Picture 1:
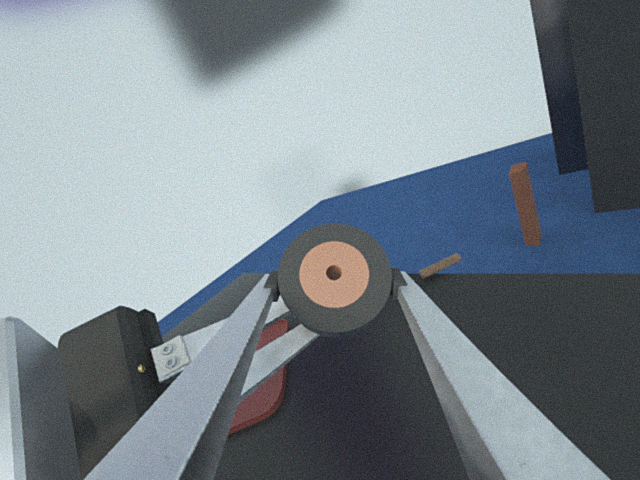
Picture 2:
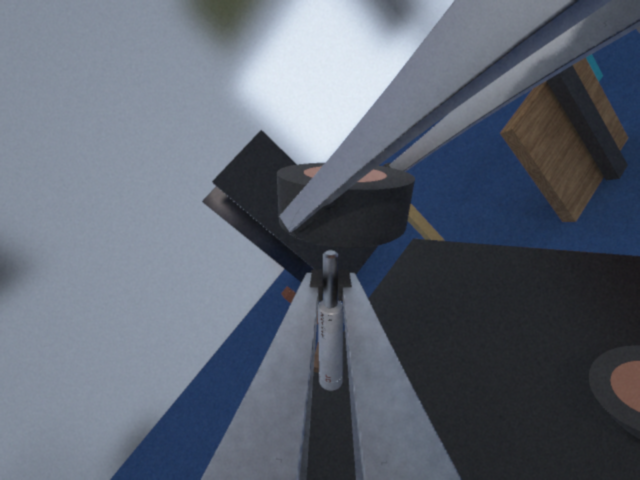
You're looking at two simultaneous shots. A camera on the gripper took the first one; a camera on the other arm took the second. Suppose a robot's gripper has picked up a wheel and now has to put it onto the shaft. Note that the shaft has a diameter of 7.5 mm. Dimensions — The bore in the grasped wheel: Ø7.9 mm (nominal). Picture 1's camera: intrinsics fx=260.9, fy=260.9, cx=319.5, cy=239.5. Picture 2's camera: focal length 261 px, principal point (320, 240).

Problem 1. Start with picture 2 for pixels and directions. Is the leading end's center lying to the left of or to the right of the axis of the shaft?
right

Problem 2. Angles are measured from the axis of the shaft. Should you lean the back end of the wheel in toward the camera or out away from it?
away

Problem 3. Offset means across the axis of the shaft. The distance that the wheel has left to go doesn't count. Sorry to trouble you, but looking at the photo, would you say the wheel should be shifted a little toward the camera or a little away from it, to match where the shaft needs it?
away

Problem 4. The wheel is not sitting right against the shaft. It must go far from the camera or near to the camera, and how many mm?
Far from the camera, by 3 mm.
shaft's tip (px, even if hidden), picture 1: (334, 285)
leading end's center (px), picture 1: (334, 285)
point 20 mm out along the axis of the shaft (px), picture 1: (333, 273)
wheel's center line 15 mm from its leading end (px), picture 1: (334, 276)
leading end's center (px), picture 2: (341, 220)
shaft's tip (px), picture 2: (330, 252)
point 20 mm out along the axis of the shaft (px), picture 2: (330, 213)
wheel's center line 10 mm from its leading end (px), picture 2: (343, 199)
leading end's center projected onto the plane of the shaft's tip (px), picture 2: (341, 255)
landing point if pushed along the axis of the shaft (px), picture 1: (334, 294)

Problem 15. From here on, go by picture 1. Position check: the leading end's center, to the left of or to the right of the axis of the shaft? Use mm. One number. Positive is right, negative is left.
0
